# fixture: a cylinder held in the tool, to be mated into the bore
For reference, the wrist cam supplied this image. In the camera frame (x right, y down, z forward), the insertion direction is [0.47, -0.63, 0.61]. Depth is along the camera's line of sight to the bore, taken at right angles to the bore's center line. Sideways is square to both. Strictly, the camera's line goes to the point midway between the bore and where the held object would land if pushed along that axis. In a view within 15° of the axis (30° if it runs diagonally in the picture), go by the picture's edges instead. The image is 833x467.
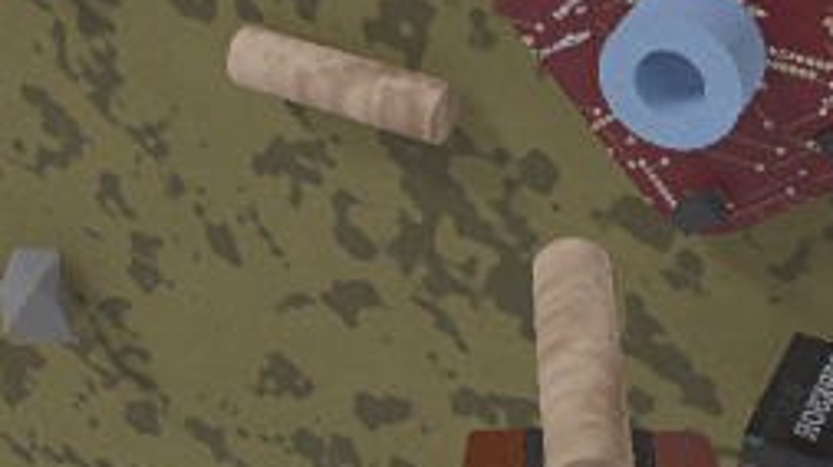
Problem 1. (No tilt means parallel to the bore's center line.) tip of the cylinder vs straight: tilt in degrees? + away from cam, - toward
+13.8°
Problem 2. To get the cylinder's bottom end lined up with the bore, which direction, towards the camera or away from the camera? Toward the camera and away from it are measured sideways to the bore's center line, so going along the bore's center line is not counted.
Towards
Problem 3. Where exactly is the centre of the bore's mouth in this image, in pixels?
(669, 84)
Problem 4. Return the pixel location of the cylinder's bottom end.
(571, 268)
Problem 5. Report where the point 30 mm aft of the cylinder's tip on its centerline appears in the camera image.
(586, 443)
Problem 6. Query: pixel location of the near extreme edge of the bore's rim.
(687, 58)
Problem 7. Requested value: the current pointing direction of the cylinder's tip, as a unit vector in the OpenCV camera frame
[0.02, -0.68, 0.73]
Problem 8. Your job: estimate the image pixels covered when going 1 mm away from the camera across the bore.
6.4
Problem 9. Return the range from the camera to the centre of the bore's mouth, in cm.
19.1 cm
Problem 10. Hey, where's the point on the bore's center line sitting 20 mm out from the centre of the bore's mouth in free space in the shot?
(606, 169)
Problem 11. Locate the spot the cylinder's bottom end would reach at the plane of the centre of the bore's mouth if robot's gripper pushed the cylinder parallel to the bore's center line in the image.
(650, 155)
